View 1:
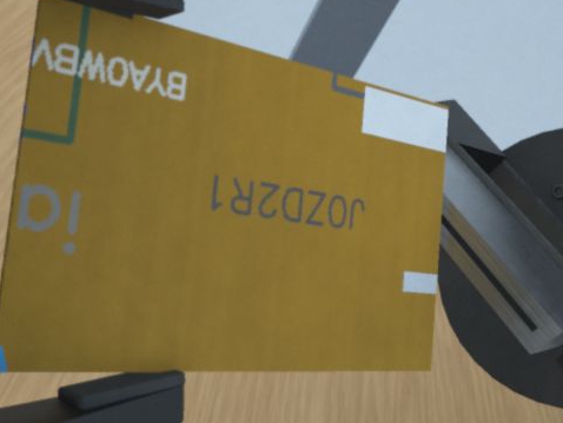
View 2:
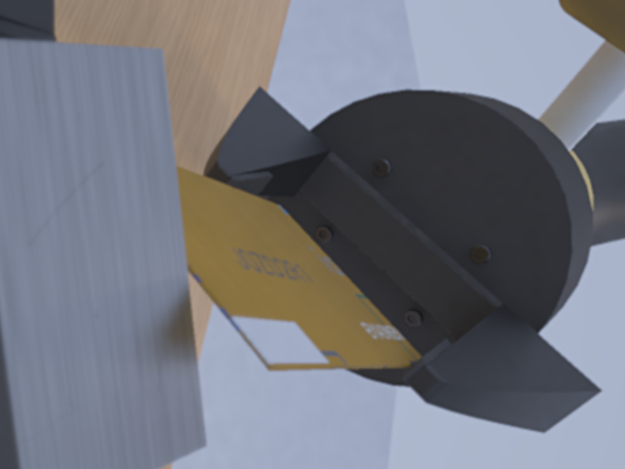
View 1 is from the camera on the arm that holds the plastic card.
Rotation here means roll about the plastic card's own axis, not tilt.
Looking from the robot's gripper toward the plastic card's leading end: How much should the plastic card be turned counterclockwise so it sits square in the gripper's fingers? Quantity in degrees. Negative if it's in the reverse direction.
-2
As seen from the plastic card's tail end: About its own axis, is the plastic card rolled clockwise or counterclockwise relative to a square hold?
counterclockwise
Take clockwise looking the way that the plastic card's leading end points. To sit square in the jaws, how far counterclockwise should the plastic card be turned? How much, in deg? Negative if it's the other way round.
-2
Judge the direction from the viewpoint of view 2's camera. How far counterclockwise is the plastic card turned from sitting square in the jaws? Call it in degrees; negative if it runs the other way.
-2
